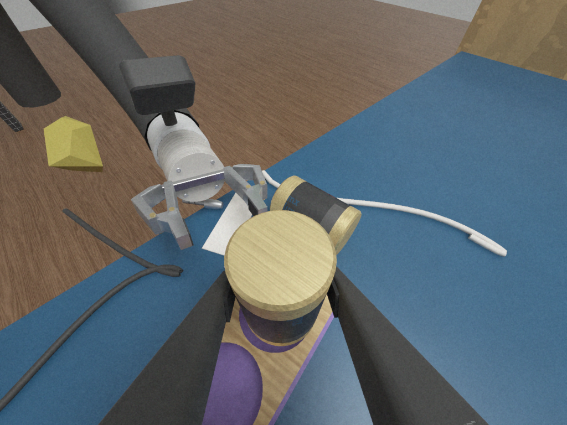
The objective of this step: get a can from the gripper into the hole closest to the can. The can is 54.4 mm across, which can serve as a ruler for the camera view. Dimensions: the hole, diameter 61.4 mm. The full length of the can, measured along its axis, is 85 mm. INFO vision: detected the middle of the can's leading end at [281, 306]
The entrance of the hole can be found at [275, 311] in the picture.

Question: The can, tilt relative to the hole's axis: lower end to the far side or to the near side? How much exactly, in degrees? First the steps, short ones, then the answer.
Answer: If it were straight, the can would be seen about 17° from end-on
It's seen about 17° from end-on
Its upper end leans 17 - 17 = 0°
Answer: 0°
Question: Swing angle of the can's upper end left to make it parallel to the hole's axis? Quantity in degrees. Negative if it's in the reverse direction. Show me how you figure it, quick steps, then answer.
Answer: Lower end at [281, 306]
50 mm back along its center line: [280, 280]
If it were straight, that would be at [281, 280]
The difference has a component of 0.5 px left
At about 1.68 px/mm, that's 0.5 / 1.68 = 0.3 mm
Its upper end leans asin(0.3 / 50) = 0° that way
Answer: 0
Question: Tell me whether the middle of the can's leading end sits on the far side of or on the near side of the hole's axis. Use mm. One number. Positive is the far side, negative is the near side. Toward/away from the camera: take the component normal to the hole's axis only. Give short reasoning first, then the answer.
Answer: Lower end at [281, 306], hole at [275, 311]
Gap along the axis ≈ 22.4 mm
Pushed straight in, it lands at [281, 314]
Its miss has a component of 3.7 px to the near side
Scale that way ≈ 1.25 px/mm
Offset = 3.7 / 1.25 = 3.0 mm
Answer: -3.0
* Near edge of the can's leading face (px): [282, 343]
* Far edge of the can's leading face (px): [280, 274]
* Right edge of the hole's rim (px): [312, 309]
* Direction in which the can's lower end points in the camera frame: [0.00, 0.62, 0.79]
